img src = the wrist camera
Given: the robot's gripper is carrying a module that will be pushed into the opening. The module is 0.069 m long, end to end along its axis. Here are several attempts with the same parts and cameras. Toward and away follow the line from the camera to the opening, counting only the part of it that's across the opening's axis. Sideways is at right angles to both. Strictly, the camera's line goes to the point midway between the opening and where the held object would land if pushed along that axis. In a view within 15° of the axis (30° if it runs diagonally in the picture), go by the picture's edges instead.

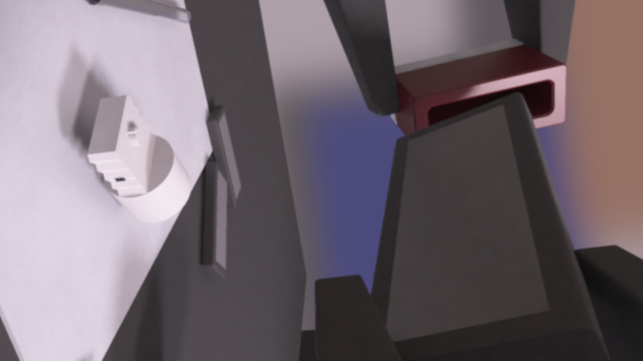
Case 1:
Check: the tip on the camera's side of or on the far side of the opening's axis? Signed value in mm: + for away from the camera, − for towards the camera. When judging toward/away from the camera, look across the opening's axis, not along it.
-6.3
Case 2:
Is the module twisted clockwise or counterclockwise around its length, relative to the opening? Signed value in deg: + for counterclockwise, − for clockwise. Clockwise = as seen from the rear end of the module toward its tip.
19
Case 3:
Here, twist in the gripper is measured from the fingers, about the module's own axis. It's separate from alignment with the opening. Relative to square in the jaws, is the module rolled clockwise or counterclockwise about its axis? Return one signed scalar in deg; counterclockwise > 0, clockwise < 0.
29

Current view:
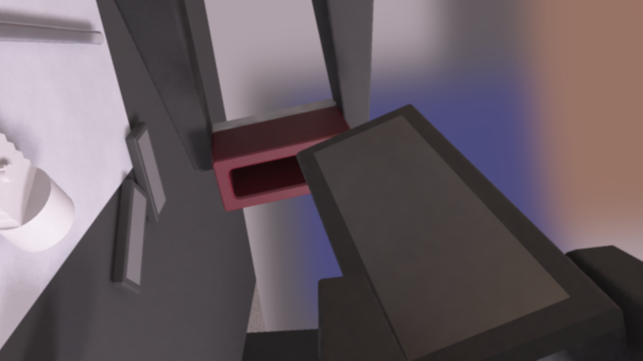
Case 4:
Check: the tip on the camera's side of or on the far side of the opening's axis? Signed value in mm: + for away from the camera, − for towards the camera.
-6.6
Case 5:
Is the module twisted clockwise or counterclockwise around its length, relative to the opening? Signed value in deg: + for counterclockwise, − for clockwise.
12
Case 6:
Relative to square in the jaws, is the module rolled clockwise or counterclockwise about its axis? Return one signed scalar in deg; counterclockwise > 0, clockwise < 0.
19

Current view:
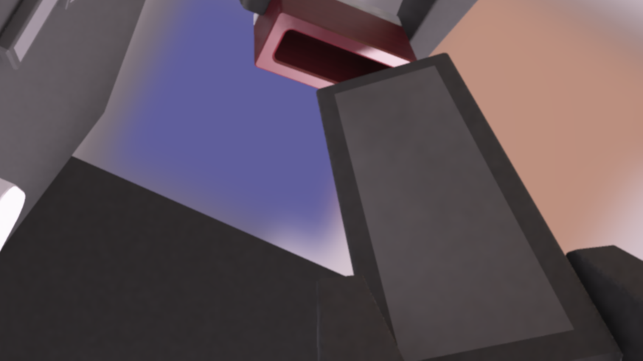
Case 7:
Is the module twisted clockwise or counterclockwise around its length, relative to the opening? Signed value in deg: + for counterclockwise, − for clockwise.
41
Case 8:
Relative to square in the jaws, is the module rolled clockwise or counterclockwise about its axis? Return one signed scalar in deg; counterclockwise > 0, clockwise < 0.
16

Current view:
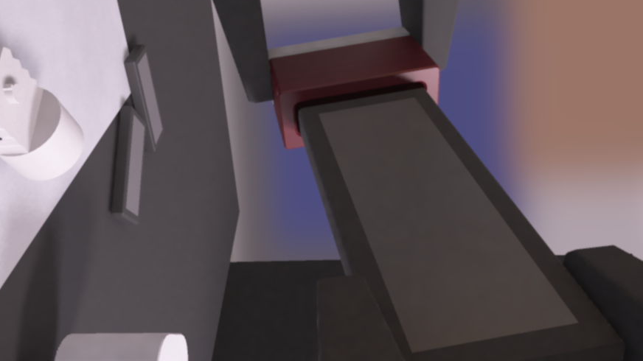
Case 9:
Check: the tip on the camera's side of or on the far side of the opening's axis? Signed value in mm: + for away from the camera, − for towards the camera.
0.1
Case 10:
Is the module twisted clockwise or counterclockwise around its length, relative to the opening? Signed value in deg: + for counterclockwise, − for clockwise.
0
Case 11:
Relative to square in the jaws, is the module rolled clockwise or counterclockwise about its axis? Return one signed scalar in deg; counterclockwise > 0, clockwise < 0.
5

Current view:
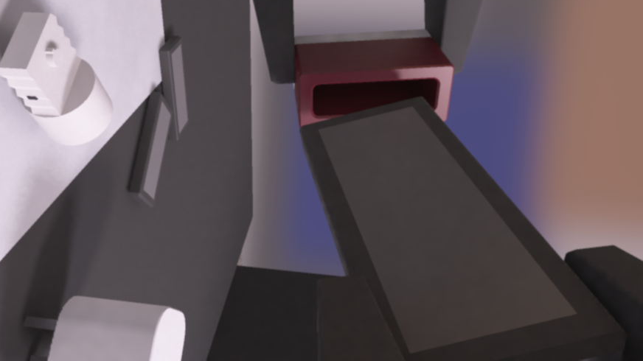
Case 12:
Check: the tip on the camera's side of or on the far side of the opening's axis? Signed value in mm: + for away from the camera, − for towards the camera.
0.3
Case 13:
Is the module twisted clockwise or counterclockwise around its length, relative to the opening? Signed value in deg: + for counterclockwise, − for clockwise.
9
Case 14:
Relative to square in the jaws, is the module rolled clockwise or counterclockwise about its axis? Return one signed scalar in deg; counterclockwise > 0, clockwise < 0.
9

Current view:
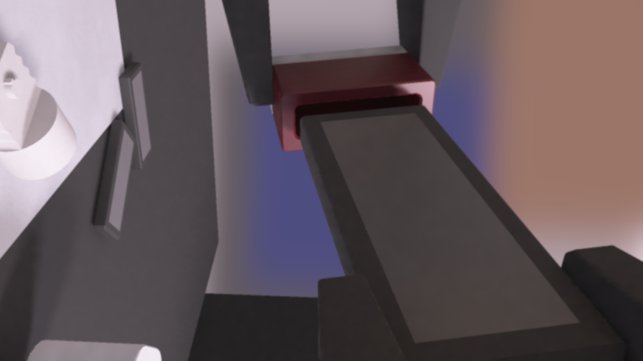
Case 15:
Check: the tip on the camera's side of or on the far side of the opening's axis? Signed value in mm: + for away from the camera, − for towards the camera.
0.0
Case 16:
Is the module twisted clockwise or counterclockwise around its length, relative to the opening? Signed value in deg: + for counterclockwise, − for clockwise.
0
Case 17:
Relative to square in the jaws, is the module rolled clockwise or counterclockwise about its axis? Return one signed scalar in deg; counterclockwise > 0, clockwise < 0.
0

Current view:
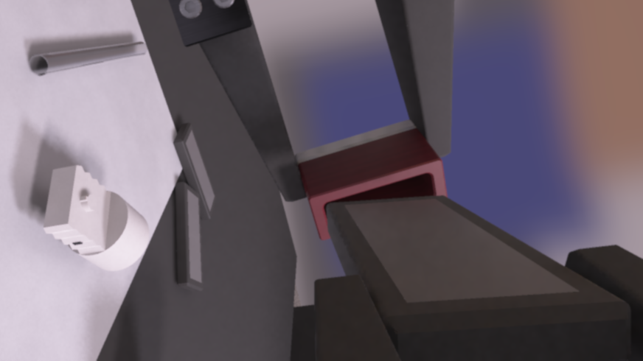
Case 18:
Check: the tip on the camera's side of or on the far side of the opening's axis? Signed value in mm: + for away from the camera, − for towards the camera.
-6.1
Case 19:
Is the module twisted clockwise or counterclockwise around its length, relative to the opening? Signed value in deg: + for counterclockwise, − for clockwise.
-13
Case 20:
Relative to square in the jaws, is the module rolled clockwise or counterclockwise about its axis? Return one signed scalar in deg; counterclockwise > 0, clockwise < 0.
-1

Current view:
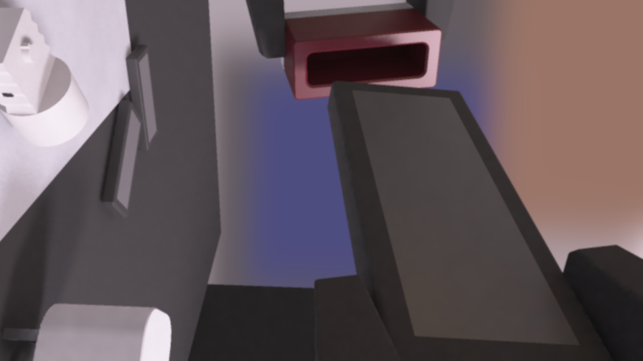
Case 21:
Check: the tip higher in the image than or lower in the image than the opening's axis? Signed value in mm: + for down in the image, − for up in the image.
2.2
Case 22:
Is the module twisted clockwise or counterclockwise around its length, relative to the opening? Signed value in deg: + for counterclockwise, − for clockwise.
-8
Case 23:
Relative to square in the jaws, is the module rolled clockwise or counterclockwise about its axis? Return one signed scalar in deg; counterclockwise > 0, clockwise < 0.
-8
